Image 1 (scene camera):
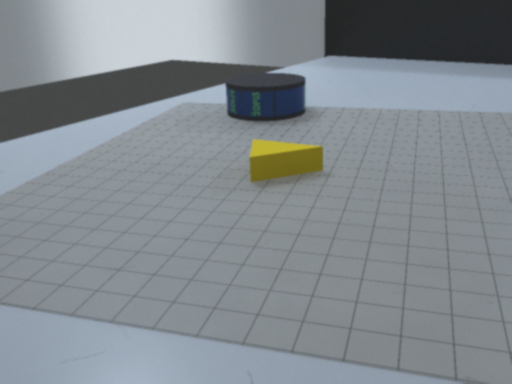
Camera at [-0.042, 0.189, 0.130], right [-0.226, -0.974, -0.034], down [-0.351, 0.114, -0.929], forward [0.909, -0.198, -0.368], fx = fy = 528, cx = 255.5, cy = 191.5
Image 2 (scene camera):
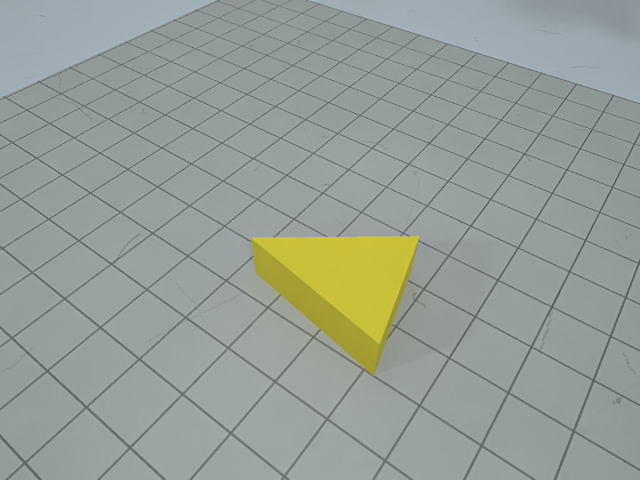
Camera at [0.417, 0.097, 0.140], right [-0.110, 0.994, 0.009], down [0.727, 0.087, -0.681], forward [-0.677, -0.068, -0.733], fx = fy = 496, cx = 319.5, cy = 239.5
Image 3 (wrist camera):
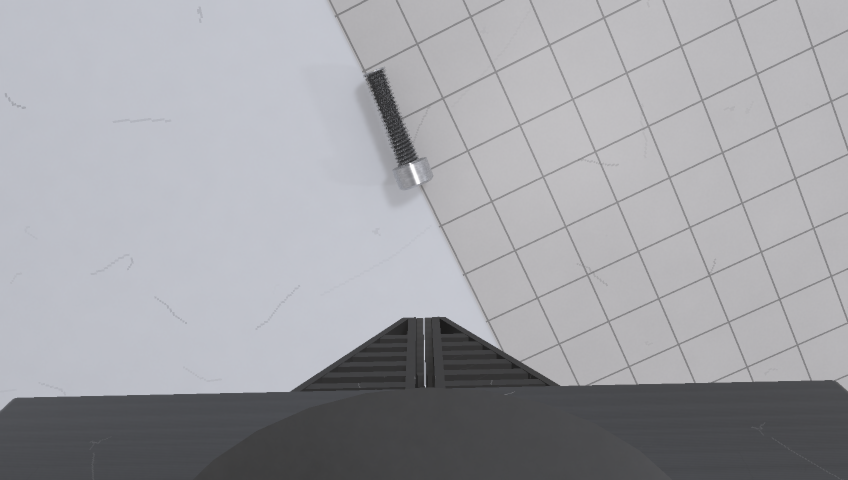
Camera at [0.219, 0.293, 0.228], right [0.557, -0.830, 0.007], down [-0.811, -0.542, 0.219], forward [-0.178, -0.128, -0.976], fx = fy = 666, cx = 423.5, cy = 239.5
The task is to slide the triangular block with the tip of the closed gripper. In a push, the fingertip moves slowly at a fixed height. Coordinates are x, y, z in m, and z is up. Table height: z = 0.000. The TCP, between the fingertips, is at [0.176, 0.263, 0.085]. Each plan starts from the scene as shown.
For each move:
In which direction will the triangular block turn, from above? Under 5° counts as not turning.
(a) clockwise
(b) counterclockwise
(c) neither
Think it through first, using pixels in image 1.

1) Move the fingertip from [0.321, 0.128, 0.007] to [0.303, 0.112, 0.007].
Center of mass: [275, 159]
Path: [230, 164] to [258, 170]
Looking along the push, its line passes 0.021 m right of the center of mass.
Pushing on the right turns it counterclockwise.
Answer: b

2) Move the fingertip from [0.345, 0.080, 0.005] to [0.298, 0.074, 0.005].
Center of mass: [275, 159]
Path: [285, 151] to [311, 169]
Looking along the push, its line passes 0.019 m left of the center of mass.
Pushing on the left turns it clockwise.
Answer: a

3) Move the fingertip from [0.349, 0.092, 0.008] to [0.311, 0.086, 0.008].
Center of mass: [275, 159]
Path: [269, 148] to [290, 161]
Looking along the push, its line passes 0.009 m left of the center of mass.
Pushing on the left turns it clockwise.
Answer: a

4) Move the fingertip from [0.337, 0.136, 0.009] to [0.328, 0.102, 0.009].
Center of mass: [275, 159]
Path: [217, 157] to [262, 156]
Looking along the push, its line passes 0.009 m left of the center of mass.
Pushing on the left turns it clockwise.
Answer: a

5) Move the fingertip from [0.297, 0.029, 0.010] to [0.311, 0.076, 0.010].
Center of mass: [275, 159]
Path: [370, 157] to [303, 158]
The line of the push goes through the center of mass.
That leaves almost no lever to turn it.
Answer: c
